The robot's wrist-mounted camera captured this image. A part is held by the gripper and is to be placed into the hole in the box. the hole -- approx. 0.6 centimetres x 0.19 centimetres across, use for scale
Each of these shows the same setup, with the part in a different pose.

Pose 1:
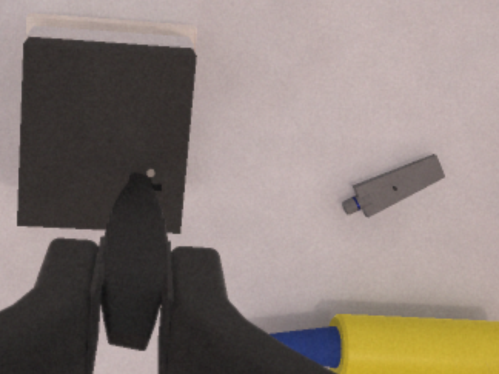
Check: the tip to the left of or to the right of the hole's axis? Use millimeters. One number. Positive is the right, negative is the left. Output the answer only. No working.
-1.9

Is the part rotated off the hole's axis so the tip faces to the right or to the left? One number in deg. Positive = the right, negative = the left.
3

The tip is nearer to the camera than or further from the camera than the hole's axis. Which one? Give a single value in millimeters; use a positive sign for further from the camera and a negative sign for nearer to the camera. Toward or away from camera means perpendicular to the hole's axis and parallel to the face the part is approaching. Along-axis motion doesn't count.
-3.7

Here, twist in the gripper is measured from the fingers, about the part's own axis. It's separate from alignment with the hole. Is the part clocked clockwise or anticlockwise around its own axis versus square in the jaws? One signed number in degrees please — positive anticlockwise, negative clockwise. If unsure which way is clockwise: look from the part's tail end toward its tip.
-9

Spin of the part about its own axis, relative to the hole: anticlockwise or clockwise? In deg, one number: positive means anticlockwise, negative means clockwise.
-9
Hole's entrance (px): (149, 186)
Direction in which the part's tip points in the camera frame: [-0.03, -0.21, 0.98]

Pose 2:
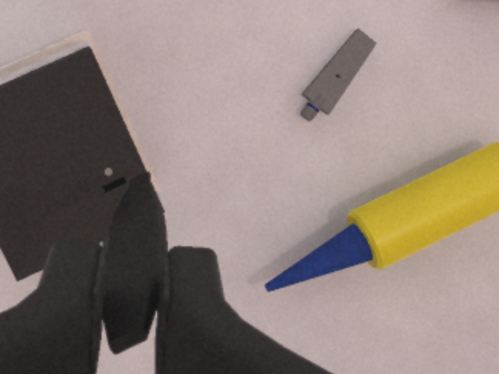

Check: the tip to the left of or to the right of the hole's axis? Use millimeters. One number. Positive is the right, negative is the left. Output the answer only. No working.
5.9

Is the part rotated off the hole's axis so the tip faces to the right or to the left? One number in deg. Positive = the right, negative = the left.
9

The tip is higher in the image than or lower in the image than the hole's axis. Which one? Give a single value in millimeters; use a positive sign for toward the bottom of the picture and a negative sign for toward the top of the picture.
-3.5

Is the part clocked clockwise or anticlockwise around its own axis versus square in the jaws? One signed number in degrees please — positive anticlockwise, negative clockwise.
32

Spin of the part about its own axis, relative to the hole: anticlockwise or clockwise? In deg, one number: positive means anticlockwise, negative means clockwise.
4
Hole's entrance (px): (114, 184)
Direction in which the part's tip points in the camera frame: [-0.03, -0.21, 0.98]

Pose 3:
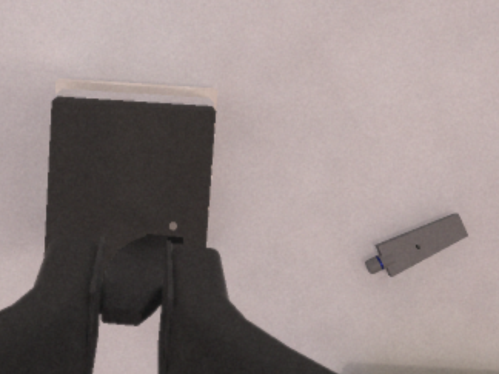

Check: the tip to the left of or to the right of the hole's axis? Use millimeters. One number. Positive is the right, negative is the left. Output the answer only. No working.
-3.5

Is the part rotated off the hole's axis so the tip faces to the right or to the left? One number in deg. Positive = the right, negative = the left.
4

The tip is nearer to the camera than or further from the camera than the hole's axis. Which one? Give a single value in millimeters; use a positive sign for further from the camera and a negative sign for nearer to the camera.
-2.7

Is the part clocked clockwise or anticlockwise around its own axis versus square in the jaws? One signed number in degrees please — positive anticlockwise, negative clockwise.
0

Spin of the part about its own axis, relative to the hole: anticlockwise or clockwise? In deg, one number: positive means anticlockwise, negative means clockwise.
-1
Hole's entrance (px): (172, 239)
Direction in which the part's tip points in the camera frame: [0.03, 0.02, 1.00]

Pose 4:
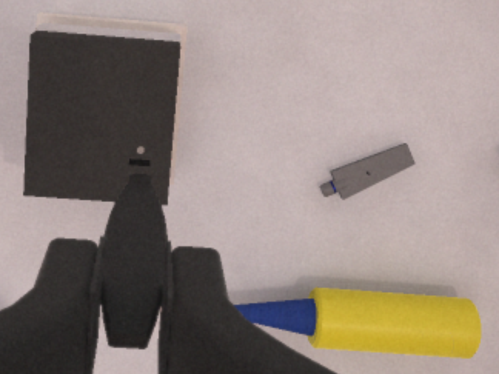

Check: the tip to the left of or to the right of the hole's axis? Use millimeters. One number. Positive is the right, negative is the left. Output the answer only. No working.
0.5

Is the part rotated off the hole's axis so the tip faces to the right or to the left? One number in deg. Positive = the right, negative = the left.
0

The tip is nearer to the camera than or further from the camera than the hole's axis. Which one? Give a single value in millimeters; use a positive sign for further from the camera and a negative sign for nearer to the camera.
-4.9

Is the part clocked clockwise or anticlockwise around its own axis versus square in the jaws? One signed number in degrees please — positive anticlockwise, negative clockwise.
0

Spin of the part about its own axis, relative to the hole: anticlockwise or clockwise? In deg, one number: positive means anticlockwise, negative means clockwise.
0
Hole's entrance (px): (139, 162)
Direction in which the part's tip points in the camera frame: [-0.03, -0.21, 0.98]

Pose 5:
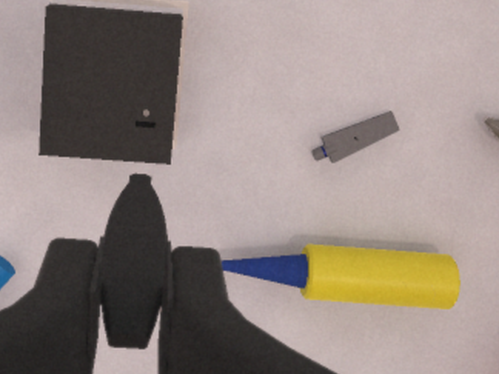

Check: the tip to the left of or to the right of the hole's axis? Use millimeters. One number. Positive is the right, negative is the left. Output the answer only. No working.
-0.4

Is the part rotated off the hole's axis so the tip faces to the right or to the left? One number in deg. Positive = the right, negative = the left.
0

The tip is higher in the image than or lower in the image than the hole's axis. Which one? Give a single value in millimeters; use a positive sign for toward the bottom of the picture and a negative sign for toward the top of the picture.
1.1

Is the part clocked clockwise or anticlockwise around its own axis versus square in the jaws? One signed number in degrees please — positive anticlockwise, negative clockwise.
0

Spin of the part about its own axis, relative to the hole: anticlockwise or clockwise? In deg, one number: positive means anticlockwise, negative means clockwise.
0
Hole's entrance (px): (145, 124)
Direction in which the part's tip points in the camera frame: [-0.03, -0.21, 0.98]

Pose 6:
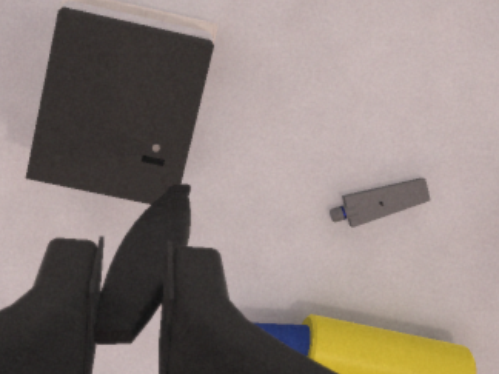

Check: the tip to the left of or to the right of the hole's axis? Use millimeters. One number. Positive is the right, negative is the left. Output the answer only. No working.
7.1

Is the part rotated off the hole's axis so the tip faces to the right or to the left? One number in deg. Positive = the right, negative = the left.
9

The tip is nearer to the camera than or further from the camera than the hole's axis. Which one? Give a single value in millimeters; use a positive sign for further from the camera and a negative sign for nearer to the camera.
1.7

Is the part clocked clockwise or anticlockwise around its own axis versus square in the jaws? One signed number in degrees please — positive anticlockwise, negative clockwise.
10

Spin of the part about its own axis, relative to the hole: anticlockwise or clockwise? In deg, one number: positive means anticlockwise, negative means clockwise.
18
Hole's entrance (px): (152, 160)
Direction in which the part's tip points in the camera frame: [0.12, -0.17, 0.98]
